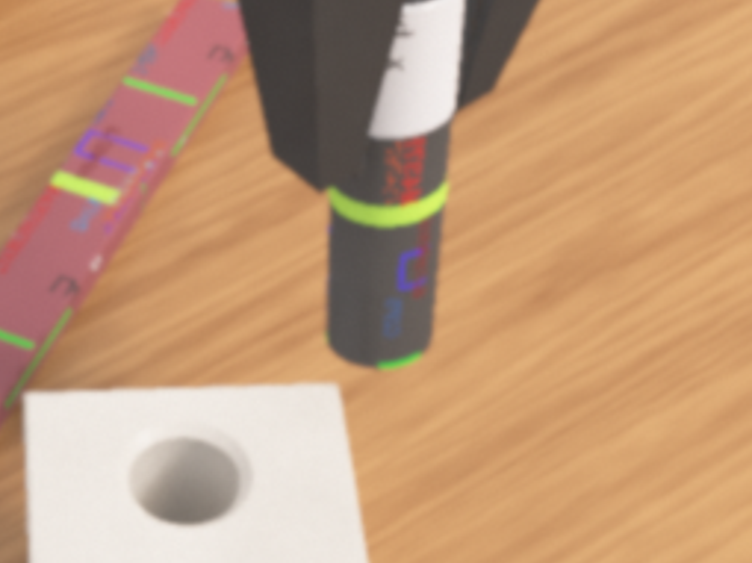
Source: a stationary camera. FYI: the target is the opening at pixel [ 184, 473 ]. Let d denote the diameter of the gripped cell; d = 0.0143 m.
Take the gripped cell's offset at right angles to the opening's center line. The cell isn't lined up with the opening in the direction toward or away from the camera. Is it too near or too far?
Too far

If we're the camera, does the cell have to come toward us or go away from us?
toward us

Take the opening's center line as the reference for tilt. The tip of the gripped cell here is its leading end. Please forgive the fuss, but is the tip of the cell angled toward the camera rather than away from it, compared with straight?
Yes

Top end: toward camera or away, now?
away

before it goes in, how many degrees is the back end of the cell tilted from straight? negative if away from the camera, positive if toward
-8°

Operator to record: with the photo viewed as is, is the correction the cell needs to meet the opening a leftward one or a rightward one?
Leftward

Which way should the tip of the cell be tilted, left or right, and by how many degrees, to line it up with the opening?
Left, 7 degrees

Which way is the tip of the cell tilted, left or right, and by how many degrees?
Right, 7 degrees

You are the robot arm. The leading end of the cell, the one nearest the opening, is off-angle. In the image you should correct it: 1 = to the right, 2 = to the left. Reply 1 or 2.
2
